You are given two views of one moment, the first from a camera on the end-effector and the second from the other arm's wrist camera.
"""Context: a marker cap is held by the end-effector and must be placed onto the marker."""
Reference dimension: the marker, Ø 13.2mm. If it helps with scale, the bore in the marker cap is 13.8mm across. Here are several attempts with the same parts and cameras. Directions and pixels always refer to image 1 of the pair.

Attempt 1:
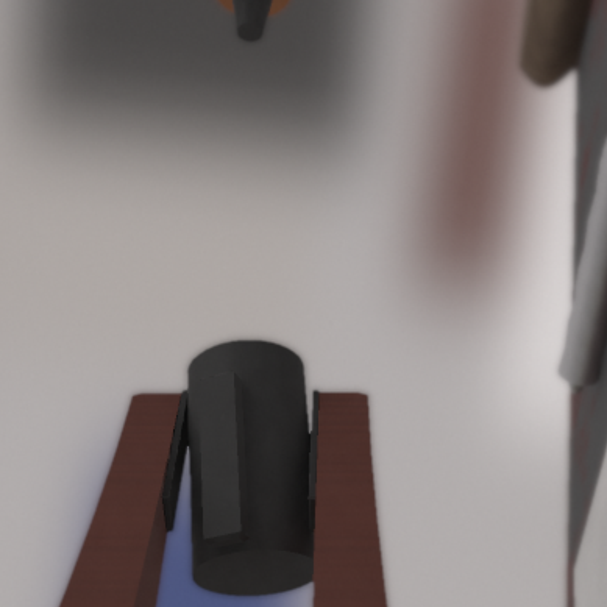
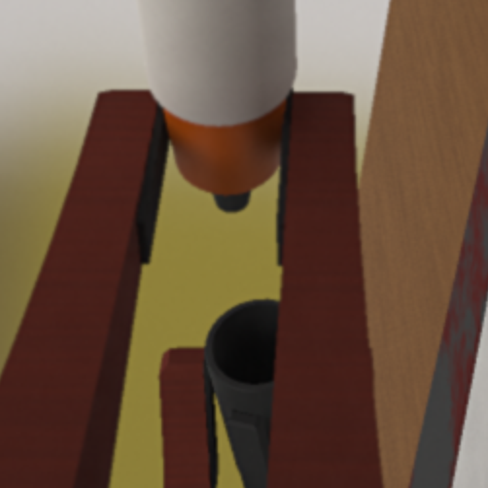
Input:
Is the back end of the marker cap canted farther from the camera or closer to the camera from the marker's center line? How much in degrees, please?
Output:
closer, 3°

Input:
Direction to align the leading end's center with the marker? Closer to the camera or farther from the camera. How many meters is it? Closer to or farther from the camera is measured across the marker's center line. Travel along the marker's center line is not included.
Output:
closer, 0.0111 m

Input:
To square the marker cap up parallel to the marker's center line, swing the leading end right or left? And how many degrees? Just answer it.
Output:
right, 5°
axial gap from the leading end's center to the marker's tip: 0.0498 m

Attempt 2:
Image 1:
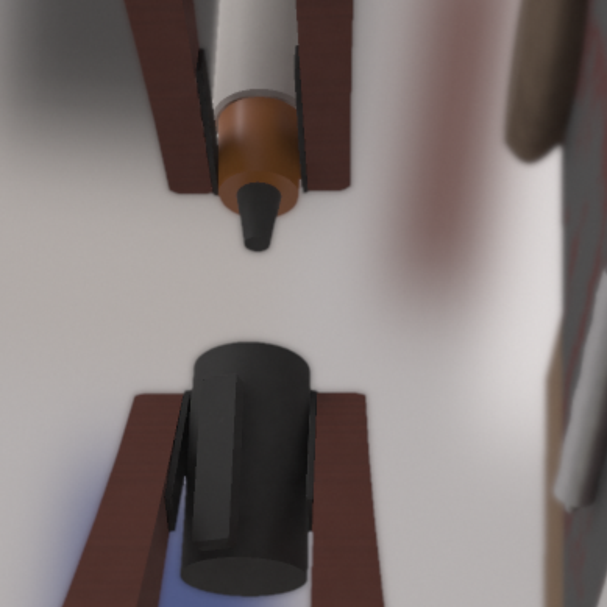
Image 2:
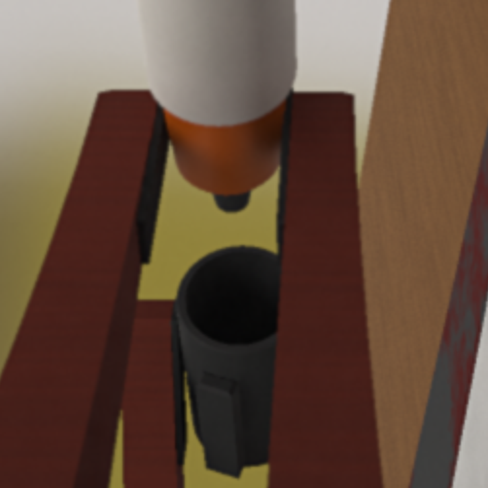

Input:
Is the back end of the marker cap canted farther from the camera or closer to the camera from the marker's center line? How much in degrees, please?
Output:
0°

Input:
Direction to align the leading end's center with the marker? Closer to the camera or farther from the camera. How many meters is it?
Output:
0.0000 m

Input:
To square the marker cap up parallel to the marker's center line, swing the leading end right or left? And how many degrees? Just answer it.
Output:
0°
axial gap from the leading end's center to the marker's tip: 0.0202 m

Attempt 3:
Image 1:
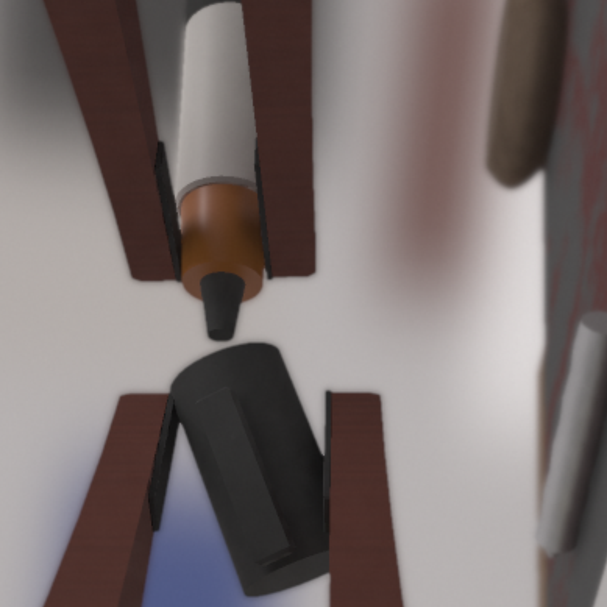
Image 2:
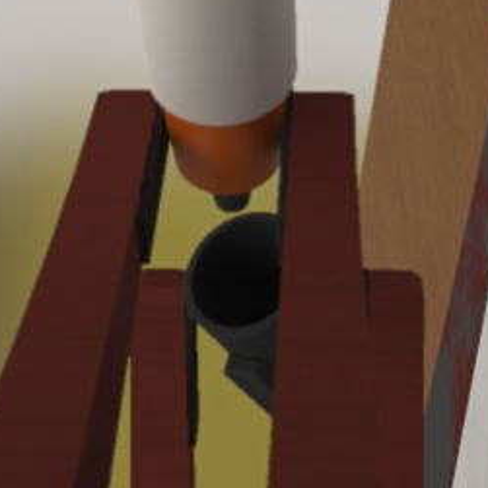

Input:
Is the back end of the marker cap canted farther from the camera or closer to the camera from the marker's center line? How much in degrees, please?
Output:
farther, 5°

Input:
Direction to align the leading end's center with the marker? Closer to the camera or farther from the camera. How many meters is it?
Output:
farther, 0.0047 m

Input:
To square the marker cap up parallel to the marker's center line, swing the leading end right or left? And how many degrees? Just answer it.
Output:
right, 21°
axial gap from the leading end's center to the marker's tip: 0.0080 m
